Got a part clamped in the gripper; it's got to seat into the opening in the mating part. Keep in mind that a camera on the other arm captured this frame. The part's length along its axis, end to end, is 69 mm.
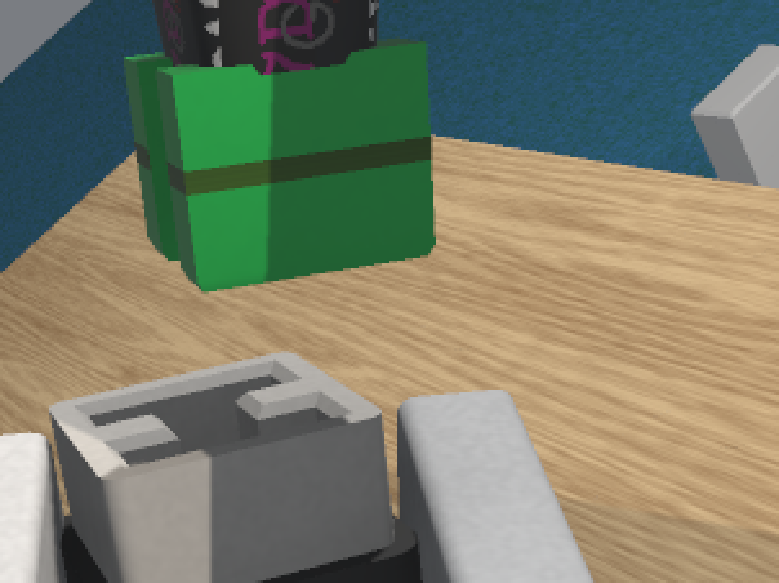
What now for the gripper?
Turn the part 3° counterclockwise, as seen from its tail end. Move the part 6 mm left and 9 mm away from the camera. Then slide it straight in.
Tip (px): (285, 252)
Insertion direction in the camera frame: [0.13, 0.89, 0.44]
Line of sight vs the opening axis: 73°
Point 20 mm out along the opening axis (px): (154, 88)
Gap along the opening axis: 11 mm
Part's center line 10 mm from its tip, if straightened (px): (261, 65)
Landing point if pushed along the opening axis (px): (308, 438)
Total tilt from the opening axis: 2°
